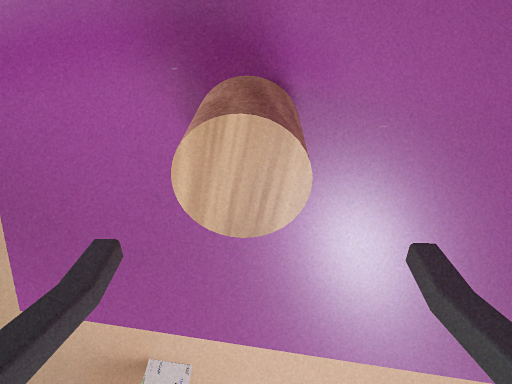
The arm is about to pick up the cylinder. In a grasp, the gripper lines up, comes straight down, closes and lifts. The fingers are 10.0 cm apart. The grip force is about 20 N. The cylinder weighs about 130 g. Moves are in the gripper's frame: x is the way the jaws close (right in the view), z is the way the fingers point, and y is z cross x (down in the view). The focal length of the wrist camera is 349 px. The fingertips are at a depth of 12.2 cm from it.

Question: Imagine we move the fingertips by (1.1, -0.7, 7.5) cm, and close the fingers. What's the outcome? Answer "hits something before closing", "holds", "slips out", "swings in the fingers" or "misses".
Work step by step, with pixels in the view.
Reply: Open fingertips: (190, 145) and (382, 147)
Their height above the table: 3.6 cm
Way in: a finger hits the cylinder at (171, 168).
Answer: hits something before closing

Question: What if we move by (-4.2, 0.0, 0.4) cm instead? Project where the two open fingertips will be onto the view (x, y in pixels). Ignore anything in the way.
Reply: (11, 240) and (285, 244)

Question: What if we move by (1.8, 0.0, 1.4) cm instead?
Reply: (180, 225) and (441, 228)

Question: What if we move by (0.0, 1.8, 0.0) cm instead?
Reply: (130, 286) and (395, 290)
